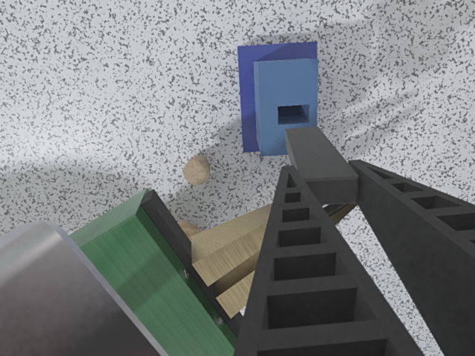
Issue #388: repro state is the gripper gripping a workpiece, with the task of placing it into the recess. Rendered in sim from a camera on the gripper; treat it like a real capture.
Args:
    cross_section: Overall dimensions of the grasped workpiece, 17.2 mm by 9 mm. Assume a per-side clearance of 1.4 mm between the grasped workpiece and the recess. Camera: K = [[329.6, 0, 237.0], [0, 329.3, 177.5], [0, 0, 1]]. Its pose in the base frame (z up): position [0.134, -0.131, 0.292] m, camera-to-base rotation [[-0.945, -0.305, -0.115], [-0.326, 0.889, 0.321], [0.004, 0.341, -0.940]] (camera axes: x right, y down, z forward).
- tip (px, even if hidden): (301, 135)
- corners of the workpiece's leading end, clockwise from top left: (286, 129), (316, 127), (316, 141), (286, 143)
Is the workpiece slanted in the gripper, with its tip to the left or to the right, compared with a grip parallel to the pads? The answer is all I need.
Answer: right
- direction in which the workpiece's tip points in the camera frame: [0.07, -0.34, 0.94]
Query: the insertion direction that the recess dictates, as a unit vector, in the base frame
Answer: [0.00, 0.00, -1.00]
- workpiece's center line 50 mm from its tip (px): (315, 163)
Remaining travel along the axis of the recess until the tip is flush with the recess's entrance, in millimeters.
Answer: Can't tell exactly from nearly end-on: roughly 36 to 59 mm. A look from the side would help.
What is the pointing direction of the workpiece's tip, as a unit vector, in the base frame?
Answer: [-0.08, -0.02, -1.00]
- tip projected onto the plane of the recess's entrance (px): (290, 122)
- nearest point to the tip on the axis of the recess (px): (305, 126)
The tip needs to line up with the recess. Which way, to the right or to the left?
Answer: right
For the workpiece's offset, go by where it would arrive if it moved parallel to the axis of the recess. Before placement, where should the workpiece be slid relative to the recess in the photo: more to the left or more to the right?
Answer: It should be slid more to the right.
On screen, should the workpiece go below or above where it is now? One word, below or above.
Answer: above
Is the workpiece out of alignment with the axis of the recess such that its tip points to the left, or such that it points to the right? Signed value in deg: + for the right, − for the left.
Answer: +4.5
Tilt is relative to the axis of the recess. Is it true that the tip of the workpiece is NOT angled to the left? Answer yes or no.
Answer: yes
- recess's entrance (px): (293, 114)
